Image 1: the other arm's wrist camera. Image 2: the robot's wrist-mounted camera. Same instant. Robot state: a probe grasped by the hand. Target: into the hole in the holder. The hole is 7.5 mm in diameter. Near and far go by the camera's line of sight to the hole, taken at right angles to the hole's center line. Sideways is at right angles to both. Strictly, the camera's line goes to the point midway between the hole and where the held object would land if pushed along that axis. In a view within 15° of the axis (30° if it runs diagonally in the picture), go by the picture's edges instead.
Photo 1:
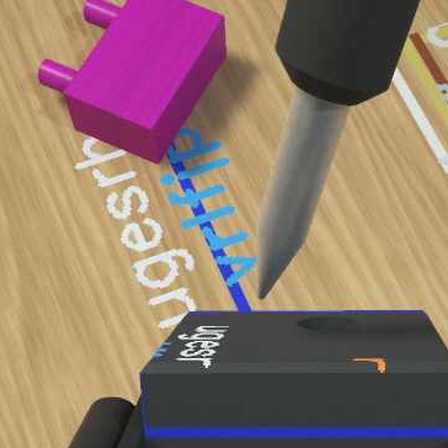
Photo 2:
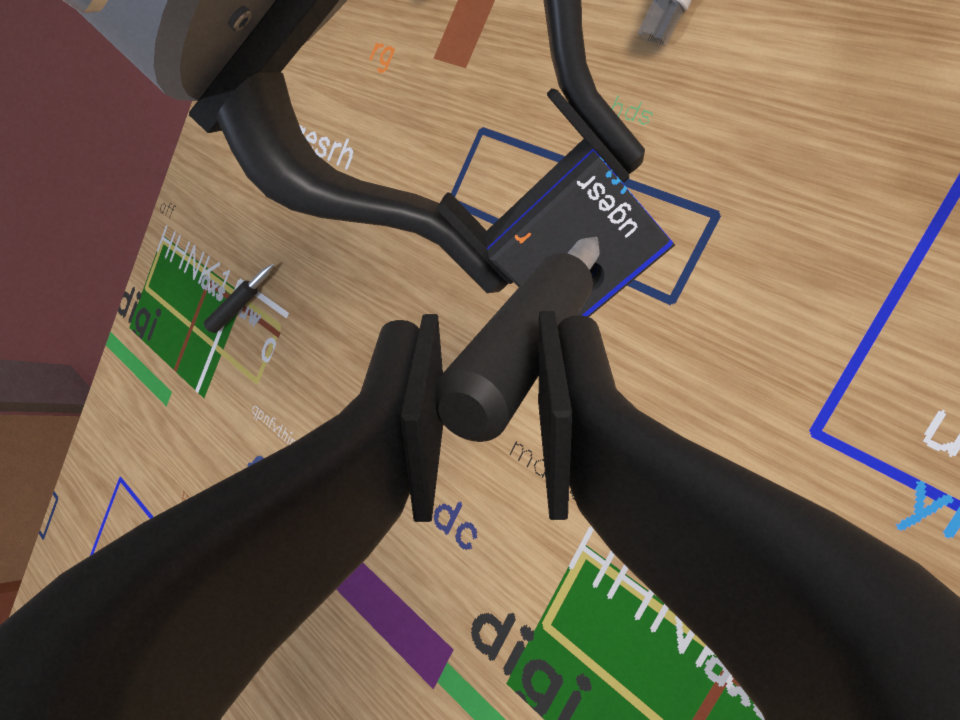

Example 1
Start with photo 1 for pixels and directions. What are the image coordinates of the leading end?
(260, 297)
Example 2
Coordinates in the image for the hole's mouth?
(328, 323)
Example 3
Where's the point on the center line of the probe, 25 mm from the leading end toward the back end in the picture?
(334, 59)
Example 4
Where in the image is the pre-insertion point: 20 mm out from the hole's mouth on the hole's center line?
(328, 143)
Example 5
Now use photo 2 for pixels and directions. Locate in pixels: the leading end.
(595, 238)
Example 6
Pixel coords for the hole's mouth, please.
(588, 276)
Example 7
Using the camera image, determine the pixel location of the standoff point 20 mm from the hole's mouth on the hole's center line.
(608, 317)
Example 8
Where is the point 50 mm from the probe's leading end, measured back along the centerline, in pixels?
(515, 344)
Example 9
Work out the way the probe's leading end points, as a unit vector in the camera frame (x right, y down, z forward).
[0.38, -0.47, 0.80]
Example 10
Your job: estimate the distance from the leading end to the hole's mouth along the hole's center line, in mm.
4.6 mm
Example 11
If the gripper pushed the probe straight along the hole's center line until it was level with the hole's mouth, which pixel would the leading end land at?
(591, 231)
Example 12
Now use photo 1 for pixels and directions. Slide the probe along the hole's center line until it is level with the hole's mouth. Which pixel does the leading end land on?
(261, 338)
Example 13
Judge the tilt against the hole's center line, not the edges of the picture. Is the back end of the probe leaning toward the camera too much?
Yes
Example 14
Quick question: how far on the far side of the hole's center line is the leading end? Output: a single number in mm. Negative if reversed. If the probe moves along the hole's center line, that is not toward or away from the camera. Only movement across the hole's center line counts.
-7.6
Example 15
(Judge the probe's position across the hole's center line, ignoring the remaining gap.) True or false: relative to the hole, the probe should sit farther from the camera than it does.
True
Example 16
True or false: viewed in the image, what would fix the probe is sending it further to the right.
True
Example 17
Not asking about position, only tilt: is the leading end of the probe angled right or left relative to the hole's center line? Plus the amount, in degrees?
Left, 17.5 degrees
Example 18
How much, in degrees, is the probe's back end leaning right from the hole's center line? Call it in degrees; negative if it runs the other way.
17.5
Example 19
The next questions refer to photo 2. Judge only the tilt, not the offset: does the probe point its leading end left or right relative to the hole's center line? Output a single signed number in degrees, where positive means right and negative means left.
21.8
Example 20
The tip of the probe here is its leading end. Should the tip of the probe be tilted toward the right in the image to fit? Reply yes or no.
no
